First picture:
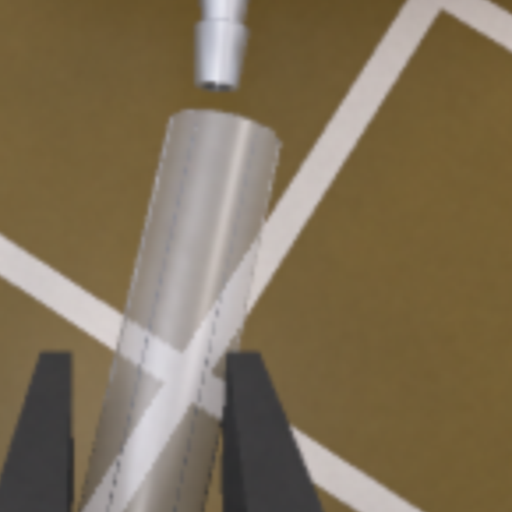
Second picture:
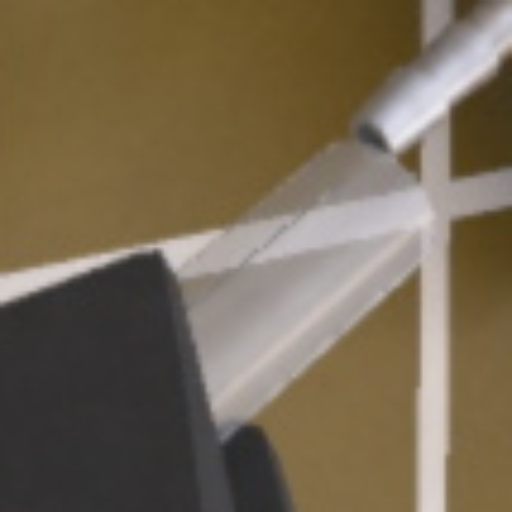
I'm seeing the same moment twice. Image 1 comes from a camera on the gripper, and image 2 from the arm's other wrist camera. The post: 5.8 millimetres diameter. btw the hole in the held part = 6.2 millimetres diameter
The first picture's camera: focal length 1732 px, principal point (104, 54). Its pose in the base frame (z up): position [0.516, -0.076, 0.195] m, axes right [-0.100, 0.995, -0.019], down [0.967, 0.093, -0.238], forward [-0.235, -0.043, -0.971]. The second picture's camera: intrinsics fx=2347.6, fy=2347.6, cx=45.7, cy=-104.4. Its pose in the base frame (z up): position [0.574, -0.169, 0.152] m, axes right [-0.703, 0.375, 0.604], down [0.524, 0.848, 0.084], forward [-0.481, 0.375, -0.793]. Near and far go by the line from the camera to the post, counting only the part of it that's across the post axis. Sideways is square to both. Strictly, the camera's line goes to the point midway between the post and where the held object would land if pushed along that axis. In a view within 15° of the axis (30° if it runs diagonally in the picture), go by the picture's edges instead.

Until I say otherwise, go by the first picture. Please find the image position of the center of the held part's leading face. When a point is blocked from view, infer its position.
(225, 130)
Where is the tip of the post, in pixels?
(216, 87)
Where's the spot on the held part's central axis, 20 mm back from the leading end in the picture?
(182, 322)
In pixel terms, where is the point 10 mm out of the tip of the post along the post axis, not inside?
(208, 181)
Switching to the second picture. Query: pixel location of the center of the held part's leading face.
(376, 202)
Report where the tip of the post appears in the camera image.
(370, 139)
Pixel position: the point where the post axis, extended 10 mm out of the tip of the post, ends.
(289, 213)
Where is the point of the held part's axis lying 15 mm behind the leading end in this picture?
(258, 303)
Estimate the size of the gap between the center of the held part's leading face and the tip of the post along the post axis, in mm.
5.5
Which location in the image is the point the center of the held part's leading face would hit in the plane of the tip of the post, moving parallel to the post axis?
(420, 162)
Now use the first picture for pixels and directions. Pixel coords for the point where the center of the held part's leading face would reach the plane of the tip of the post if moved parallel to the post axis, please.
(229, 77)
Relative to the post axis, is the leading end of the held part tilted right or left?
Right
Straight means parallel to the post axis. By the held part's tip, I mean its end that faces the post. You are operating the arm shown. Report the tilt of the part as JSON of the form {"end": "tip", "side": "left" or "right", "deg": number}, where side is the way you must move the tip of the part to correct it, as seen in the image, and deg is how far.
{"end": "tip", "side": "left", "deg": 7}
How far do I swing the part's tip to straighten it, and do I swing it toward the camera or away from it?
7°, toward the camera
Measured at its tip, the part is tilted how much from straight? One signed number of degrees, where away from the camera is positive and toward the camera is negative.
+7°
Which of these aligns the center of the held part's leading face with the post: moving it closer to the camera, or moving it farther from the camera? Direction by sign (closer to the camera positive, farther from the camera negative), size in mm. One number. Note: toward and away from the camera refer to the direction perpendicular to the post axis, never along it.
-4.9
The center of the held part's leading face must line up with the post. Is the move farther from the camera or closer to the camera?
Farther
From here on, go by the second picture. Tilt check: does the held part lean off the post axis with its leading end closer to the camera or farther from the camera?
Farther
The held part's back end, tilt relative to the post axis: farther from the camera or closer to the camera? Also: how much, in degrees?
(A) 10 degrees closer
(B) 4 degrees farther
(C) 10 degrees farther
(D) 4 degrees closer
A
